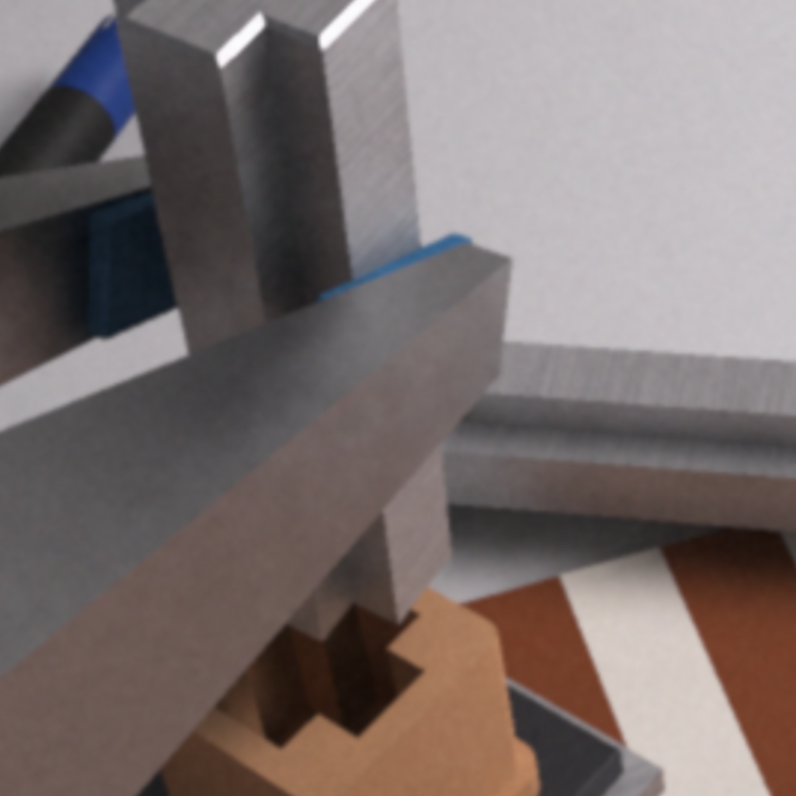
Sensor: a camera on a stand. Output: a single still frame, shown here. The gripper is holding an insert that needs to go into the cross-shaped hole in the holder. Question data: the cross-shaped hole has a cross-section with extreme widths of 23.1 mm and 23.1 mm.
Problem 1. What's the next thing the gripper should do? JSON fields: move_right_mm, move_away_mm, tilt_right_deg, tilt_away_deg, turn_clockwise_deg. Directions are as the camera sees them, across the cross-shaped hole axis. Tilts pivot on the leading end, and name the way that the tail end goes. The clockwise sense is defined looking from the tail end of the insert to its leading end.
{"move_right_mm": -5.4, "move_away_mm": -3.9, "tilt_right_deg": -2, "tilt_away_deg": 6, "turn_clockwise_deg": 8}
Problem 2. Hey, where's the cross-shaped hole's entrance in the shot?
(316, 658)
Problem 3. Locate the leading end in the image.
(341, 552)
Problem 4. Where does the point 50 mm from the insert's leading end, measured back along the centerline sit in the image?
(291, 235)
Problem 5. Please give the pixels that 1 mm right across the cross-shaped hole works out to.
9.0
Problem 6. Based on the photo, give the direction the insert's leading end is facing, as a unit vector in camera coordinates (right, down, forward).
[-0.01, 0.67, 0.74]
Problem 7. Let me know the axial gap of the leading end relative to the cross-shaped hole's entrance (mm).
12 mm
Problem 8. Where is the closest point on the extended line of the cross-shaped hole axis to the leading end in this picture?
(298, 589)
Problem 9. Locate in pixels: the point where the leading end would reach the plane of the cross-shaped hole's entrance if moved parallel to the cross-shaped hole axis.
(357, 621)
